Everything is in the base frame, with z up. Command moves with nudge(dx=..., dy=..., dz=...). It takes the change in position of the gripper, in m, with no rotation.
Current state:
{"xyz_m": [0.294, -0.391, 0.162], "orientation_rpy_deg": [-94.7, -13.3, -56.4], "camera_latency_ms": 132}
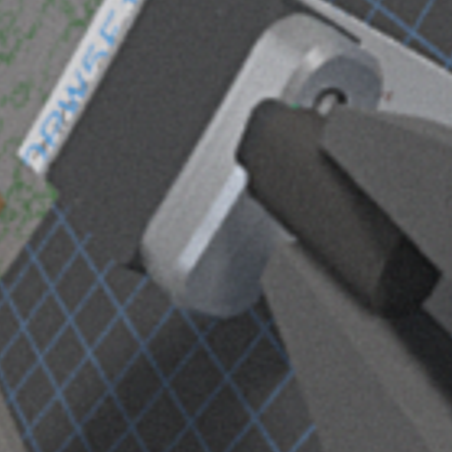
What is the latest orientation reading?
[-94.7, -13.3, -56.4]
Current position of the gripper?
[0.294, -0.391, 0.162]
